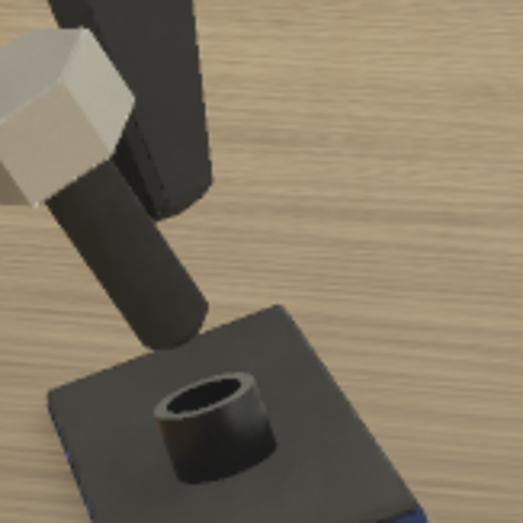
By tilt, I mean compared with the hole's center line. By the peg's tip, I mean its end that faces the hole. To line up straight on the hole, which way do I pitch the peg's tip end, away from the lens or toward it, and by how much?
Toward the lens, 11.1°

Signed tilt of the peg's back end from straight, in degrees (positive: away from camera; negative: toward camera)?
-11.1°

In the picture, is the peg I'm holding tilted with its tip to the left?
No

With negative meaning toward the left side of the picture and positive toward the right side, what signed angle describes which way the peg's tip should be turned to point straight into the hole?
-12.8°
